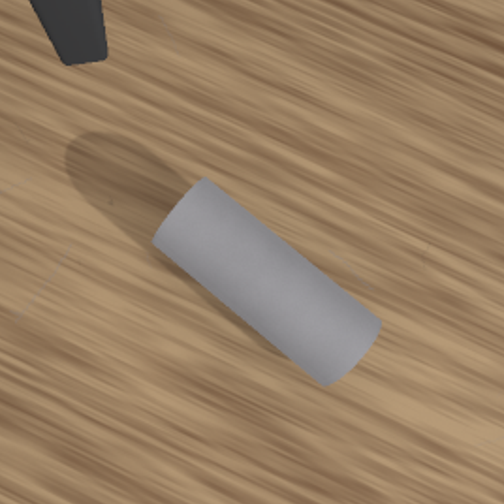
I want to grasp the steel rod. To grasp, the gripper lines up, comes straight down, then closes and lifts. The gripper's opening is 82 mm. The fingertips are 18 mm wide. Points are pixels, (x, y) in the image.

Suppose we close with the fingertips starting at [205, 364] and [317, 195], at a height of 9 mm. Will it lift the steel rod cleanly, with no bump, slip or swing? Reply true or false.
true
